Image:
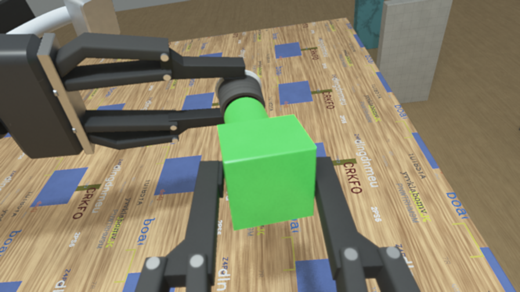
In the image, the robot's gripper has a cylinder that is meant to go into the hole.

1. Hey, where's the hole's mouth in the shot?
x=243, y=109
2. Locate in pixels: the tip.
x=244, y=116
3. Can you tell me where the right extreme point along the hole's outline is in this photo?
x=261, y=105
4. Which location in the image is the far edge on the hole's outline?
x=246, y=121
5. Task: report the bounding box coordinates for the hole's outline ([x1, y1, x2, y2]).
[224, 95, 261, 122]
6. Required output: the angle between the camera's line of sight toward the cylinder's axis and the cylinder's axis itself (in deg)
27
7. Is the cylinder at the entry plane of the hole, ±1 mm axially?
No
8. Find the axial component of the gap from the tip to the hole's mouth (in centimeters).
2.1
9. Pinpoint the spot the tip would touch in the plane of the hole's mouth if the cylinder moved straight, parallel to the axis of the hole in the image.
x=239, y=93
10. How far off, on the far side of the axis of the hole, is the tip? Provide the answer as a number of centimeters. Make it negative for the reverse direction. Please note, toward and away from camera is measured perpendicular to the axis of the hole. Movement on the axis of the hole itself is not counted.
-1.6
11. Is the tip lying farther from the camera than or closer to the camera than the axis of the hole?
Closer
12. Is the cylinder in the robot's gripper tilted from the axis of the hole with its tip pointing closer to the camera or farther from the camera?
Farther
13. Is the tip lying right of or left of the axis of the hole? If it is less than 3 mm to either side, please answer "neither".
neither
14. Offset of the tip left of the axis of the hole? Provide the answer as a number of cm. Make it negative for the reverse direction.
0.0
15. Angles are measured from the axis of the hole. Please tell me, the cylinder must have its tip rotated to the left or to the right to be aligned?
To the right.
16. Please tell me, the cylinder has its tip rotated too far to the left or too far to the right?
Too far to the left.
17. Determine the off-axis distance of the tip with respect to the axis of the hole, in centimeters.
1.6
